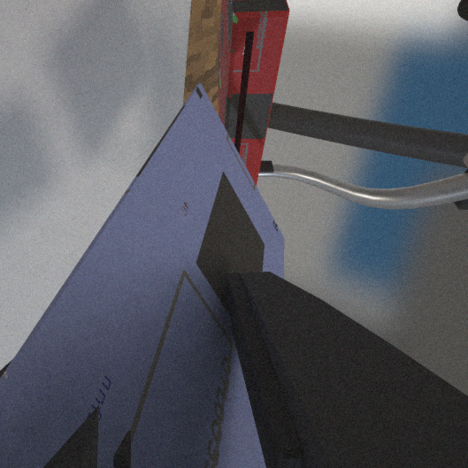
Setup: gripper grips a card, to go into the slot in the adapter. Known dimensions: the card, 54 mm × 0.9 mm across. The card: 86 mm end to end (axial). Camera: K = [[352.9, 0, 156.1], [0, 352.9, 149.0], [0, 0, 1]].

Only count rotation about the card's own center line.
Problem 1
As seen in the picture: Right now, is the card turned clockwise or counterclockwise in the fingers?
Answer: Counterclockwise
